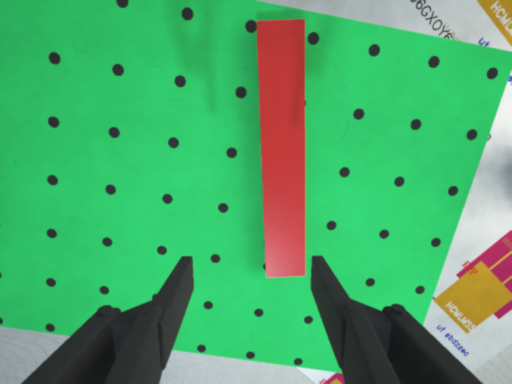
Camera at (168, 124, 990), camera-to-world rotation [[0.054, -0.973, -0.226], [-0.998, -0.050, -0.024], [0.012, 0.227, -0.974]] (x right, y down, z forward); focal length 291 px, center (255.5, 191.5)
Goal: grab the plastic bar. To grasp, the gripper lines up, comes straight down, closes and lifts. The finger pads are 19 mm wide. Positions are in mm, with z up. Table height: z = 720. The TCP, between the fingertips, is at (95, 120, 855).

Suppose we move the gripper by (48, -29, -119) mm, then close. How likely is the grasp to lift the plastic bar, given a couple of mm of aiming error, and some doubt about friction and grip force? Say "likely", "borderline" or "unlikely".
borderline

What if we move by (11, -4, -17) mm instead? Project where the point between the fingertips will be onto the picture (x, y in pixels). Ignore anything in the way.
(260, 240)

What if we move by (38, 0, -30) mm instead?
(255, 187)

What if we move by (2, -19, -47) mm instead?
(280, 236)

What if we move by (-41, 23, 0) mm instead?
(206, 339)
